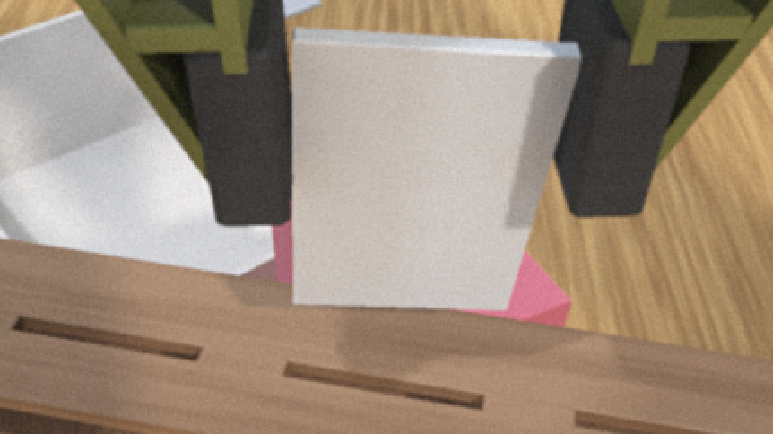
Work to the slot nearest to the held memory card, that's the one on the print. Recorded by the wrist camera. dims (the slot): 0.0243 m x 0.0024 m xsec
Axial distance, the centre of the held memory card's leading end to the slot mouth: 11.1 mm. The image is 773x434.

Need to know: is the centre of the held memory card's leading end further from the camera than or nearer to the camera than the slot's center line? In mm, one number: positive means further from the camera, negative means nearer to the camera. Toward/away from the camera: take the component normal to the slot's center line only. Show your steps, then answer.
Bottom at (400, 301), slot at (382, 384)
Gap along the axis ≈ 11.1 mm
Pushed straight in, it lands at (396, 365)
Its miss has a component of 19.8 px further from the camera
Scale that way ≈ 6.33 px/mm
Offset = 19.8 / 6.33 = 3.1 mm
=> 3.1
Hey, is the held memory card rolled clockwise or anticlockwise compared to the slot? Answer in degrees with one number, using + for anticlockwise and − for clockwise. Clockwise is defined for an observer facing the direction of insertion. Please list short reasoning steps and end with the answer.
Across its bottom, its midline runs from (293, 298) to (504, 304)
Matched to the slot, that would run from (296, 280) to (505, 322)
So it's rolled about 13° anticlockwise
=> 13
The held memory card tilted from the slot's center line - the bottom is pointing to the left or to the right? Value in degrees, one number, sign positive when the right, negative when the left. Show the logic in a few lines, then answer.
Bottom at (400, 301)
30 mm back along its center line: (435, 63)
If it were straight, that would be at (415, 53)
The difference has a component of 19.9 px to the right
At about 11.8 px/mm, that's 19.9 / 11.8 = 1.7 mm
Its tail end leans asin(1.7 / 30) = 3° that way, so its bottom points to the left
=> -3
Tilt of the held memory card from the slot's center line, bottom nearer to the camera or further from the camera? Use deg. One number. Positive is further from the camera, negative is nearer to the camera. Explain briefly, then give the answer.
If it were straight, the held memory card would be seen about 45° from end-on
It's seen about 42° from end-on
Its tail end leans 45 - 42 = 3° nearer to the camera, so its bottom points further from the camera
=> 3
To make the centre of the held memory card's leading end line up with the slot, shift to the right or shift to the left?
Left
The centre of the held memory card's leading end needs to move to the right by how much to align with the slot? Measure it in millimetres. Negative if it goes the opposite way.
-1.5
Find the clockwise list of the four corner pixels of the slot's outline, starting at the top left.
(287, 360), (484, 393), (481, 409), (282, 375)
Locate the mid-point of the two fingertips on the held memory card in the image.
(424, 173)
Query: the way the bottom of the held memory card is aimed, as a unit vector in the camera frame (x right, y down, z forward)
[-0.08, 0.61, 0.79]
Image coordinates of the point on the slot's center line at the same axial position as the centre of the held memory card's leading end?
(385, 320)
